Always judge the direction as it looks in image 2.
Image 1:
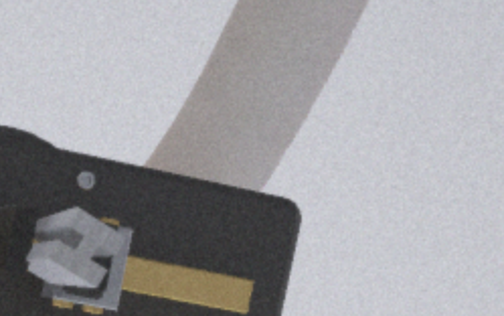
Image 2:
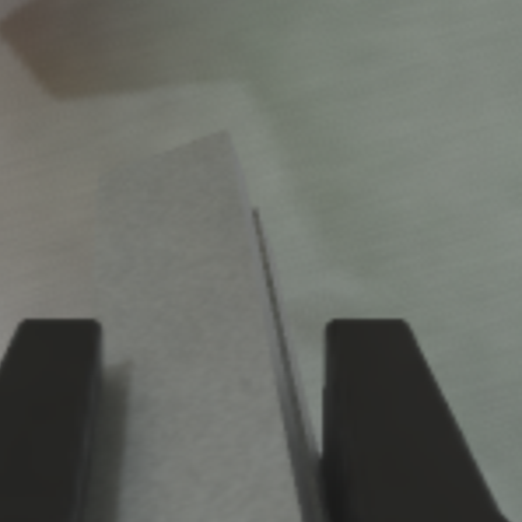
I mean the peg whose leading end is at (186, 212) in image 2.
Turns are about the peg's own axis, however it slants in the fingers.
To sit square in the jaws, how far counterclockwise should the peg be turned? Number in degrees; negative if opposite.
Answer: -20.0
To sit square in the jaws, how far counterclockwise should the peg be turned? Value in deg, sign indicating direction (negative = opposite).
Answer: -20.0
